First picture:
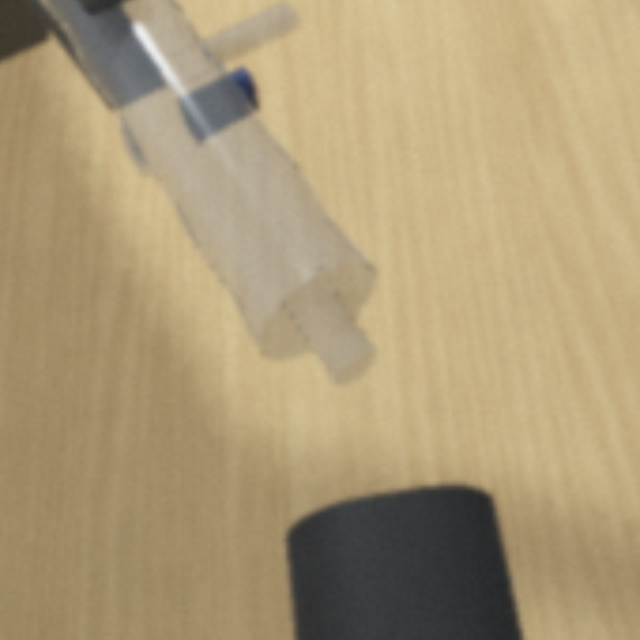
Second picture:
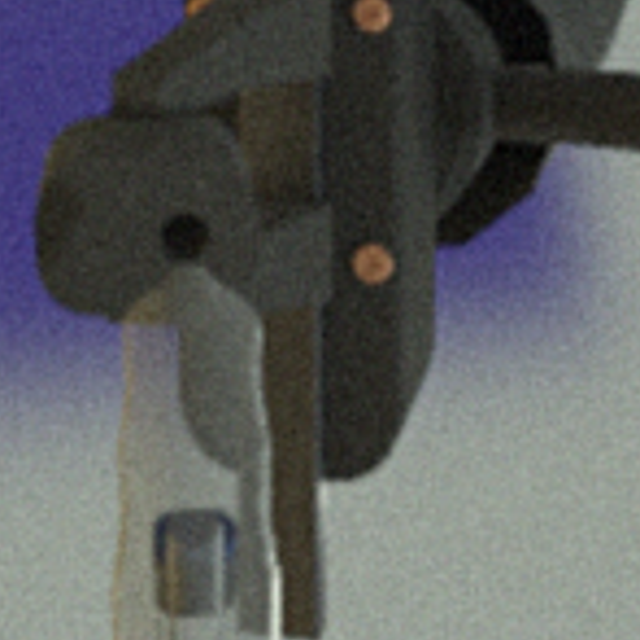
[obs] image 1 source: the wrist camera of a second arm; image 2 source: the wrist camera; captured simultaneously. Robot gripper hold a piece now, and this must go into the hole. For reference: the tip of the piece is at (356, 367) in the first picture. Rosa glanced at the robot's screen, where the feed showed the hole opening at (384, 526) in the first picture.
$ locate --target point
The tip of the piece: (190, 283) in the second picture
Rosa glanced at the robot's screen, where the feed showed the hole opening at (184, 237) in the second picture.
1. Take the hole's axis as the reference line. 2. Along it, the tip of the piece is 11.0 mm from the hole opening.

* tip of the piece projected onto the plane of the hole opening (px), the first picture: (380, 527)
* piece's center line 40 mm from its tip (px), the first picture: (125, 25)
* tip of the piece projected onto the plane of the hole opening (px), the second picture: (184, 240)
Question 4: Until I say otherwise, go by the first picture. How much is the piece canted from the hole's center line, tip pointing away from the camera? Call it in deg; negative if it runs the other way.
-1.3
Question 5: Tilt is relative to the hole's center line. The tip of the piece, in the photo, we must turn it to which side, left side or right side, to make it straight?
left
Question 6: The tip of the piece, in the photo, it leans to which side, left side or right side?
right
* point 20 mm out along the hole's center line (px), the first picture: (343, 255)
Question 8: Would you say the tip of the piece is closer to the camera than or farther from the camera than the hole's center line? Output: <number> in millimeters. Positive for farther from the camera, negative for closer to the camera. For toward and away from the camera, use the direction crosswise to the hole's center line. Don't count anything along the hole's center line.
0.0
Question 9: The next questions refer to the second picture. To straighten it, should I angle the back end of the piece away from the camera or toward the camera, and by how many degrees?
Toward the camera, 24.1 degrees
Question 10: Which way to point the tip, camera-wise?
Away from the camera.
